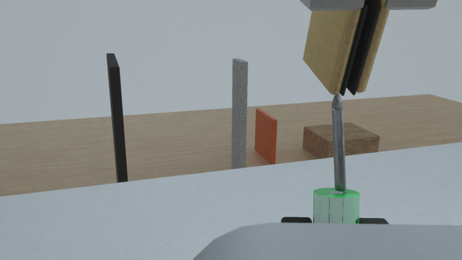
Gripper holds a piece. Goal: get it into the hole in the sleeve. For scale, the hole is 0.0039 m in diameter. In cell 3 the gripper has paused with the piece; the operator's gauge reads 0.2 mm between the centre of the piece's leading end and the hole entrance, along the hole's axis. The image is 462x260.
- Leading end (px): (340,189)
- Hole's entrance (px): (336,192)
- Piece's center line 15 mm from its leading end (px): (338,138)
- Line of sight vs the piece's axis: 77°
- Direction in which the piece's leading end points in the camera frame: [0.06, 1.00, 0.08]
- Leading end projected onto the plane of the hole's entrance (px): (340,189)

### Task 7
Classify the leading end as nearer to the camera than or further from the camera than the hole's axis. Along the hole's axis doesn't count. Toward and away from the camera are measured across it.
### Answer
Further

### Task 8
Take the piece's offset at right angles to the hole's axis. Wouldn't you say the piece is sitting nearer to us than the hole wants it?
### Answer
No

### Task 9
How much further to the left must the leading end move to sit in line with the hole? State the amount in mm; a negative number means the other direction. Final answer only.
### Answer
1.2

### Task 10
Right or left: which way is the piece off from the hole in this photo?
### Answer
It's off to the right.

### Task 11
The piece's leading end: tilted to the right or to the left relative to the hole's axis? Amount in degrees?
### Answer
3° right

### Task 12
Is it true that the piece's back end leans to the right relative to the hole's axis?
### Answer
No

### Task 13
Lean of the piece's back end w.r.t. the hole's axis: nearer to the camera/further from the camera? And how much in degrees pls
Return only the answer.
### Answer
2° nearer

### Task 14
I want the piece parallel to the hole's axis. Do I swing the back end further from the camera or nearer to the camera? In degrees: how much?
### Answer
2° further
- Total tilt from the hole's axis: 3°
